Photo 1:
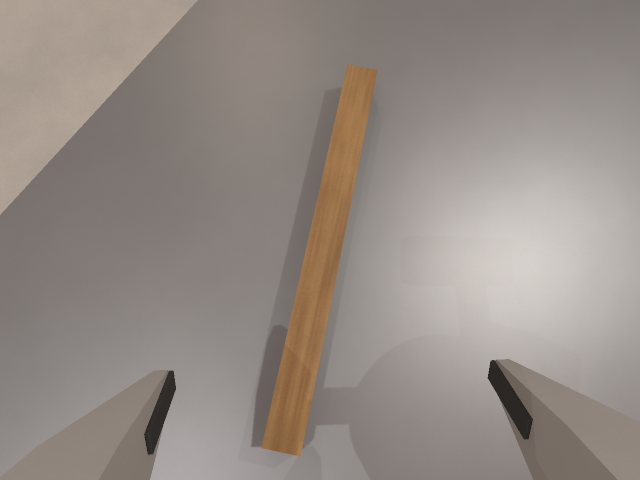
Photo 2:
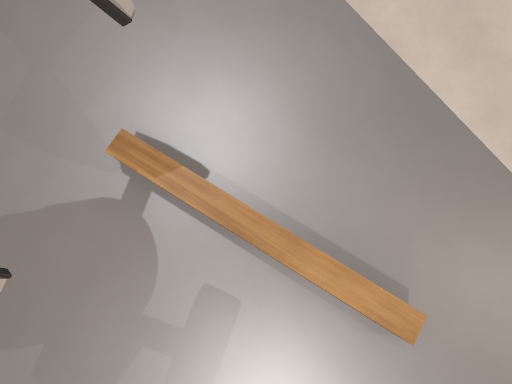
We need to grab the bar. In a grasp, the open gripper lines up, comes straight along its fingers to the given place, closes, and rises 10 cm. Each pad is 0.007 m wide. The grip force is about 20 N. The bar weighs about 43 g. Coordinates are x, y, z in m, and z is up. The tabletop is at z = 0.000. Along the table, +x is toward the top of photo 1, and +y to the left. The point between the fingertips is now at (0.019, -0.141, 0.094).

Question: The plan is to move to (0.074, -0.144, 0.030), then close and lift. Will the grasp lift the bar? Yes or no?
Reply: No
